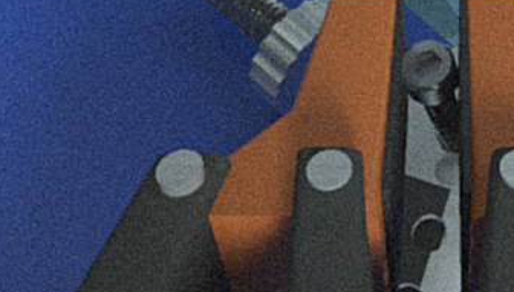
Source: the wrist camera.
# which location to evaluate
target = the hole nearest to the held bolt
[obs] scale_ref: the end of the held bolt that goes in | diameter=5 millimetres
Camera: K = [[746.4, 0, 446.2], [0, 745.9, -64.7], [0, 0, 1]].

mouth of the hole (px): (450, 169)
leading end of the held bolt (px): (454, 139)
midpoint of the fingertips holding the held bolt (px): (432, 56)
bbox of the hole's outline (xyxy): [433, 152, 467, 186]
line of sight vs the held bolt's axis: 24 degrees
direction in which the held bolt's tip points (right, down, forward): [0.15, 0.60, 0.78]
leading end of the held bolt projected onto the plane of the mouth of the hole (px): (453, 171)
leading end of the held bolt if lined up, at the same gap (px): (451, 137)
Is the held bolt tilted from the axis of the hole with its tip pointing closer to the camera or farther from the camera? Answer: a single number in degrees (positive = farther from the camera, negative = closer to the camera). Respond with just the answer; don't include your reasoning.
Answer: -3
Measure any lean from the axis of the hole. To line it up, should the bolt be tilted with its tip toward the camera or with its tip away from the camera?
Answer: Tilt it 3° with its tip away from the camera.
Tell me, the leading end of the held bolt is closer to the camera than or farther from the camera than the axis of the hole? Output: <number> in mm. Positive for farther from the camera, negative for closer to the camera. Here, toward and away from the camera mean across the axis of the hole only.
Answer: 0
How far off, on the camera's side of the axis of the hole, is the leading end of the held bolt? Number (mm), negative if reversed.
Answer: 0
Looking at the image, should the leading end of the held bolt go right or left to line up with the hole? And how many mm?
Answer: left, 1 mm
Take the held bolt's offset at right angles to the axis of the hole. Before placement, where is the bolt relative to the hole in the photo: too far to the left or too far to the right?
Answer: It's too far to the right.
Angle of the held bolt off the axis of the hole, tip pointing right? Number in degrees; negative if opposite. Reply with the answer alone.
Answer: 9
